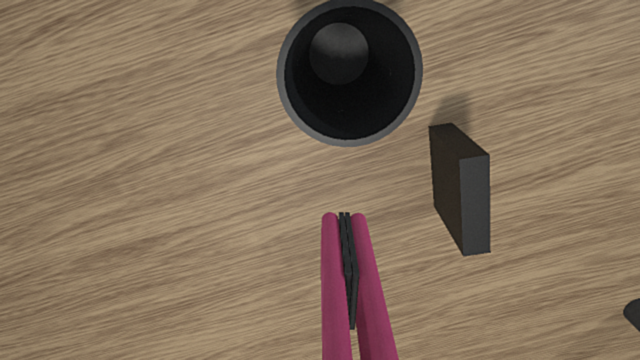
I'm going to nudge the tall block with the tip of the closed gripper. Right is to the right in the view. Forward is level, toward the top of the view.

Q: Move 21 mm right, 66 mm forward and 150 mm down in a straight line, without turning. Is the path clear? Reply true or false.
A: false
